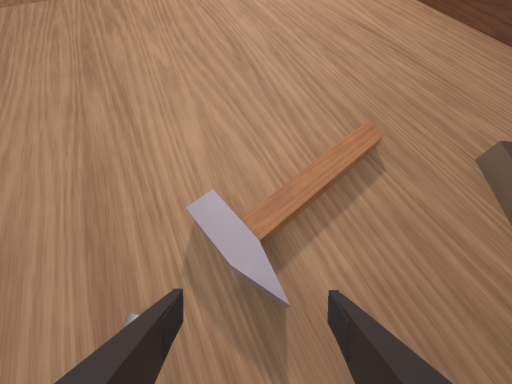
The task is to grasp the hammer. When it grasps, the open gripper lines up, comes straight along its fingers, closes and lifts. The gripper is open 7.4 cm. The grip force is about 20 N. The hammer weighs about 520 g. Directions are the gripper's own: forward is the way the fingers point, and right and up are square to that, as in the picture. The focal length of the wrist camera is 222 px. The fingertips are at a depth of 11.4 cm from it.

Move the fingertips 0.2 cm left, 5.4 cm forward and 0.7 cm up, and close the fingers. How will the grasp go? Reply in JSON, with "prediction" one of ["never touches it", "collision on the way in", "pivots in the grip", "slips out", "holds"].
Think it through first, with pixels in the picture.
Open fingertips: (203, 254) and (301, 255)
Their height above the table: 1.9 cm
Way in: clear.
The fingers overlap it by 1.4 cm from their tips.
Width at the pads: 4.5 cm
Once gripped, the pads press on it about 10° from head-on.
Weight: about 520 g
Center of mass: (242, 233)
The pads can hold that.
Answer: {"prediction": "holds"}

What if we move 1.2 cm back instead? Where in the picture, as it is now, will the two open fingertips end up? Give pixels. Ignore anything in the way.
(175, 319) and (335, 320)

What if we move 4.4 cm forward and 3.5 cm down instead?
(204, 316) and (306, 317)

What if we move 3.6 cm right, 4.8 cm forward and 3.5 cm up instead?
(254, 219) and (357, 220)

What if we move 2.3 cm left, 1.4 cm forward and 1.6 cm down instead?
(153, 316) and (279, 317)

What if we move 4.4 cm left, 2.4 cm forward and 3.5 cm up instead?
(123, 226) and (244, 227)

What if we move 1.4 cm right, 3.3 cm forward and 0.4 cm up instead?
(220, 270) and (332, 270)
